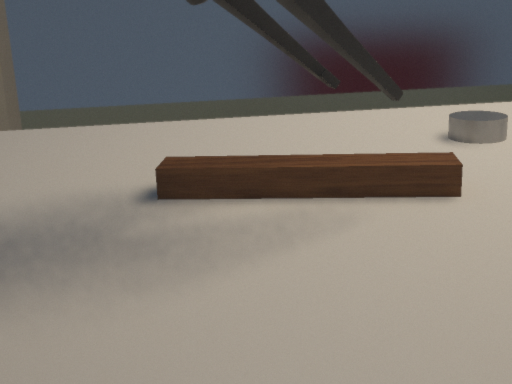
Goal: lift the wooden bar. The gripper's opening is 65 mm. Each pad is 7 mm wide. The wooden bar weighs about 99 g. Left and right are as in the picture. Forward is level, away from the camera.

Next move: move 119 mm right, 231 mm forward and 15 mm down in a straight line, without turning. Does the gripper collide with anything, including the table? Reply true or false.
false
